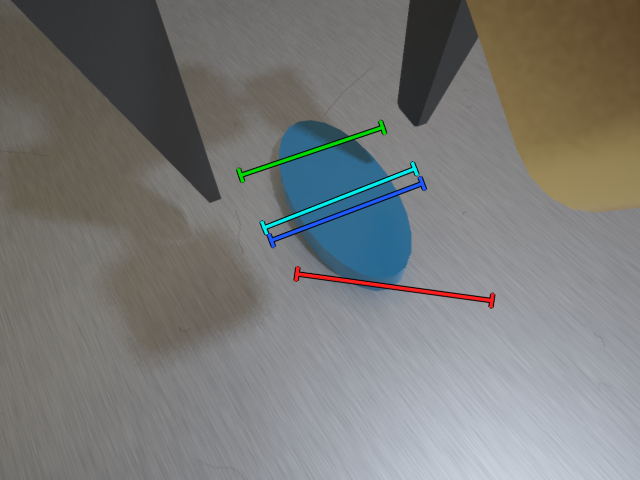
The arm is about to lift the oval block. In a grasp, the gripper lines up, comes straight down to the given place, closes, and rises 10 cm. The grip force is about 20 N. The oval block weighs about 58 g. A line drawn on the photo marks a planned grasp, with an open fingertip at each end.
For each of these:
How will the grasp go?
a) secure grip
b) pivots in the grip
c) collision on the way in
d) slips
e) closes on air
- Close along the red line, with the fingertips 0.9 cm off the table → d
